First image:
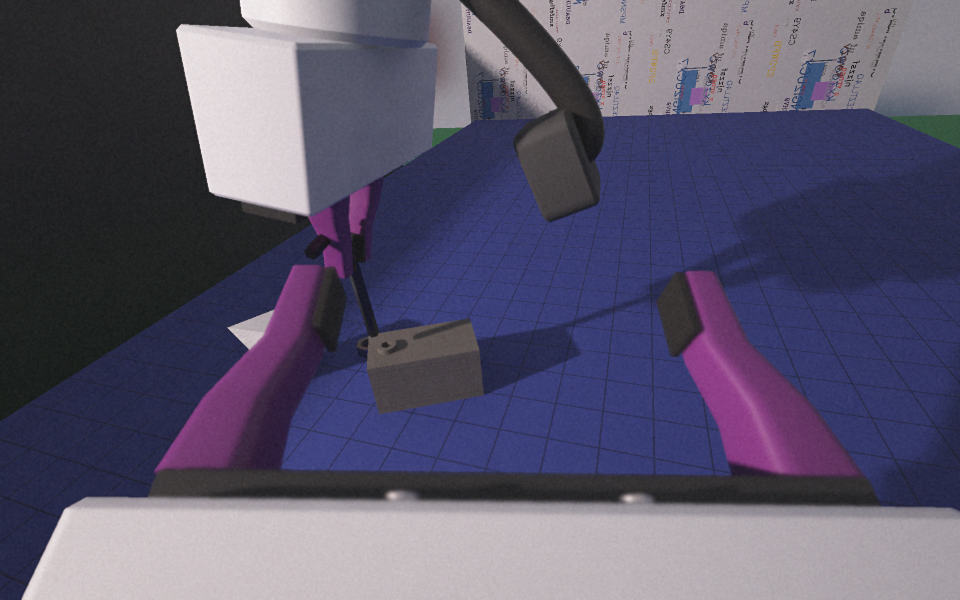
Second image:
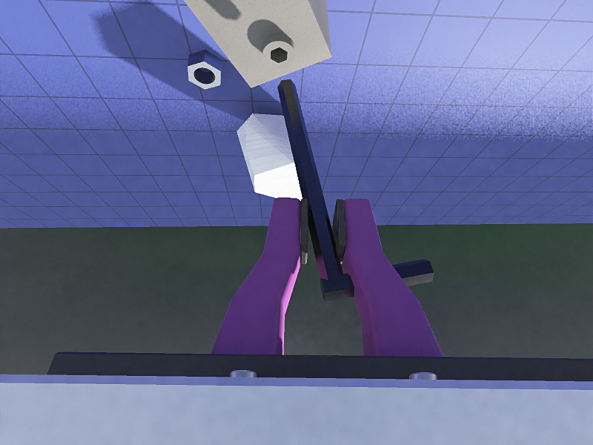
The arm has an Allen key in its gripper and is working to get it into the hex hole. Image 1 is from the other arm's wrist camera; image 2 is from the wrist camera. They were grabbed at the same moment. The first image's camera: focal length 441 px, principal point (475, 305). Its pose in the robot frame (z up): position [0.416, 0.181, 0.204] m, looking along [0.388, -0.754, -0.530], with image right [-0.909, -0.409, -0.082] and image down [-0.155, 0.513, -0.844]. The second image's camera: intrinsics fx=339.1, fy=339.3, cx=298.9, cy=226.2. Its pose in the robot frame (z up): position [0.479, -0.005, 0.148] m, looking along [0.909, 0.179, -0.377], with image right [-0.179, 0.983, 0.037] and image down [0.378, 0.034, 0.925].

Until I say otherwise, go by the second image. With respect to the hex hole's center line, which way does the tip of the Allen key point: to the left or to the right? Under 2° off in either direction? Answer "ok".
Left

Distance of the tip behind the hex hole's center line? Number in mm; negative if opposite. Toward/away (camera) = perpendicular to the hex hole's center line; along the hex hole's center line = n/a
5.3

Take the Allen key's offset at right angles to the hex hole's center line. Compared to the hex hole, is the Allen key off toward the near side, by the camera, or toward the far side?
Toward the far side, 5.3 mm.

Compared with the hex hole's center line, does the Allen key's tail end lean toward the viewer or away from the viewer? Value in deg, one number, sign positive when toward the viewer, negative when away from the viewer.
3
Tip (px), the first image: (374, 334)
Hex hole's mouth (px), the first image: (386, 344)
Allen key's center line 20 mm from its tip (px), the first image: (366, 310)
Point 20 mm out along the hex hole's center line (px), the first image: (380, 318)
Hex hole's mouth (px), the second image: (278, 55)
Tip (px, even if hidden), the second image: (286, 85)
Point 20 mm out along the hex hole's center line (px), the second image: (279, 97)
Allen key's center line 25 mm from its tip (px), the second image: (298, 137)
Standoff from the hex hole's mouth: 9.1 mm
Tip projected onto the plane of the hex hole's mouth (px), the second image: (285, 67)
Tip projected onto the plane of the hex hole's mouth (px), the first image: (377, 345)
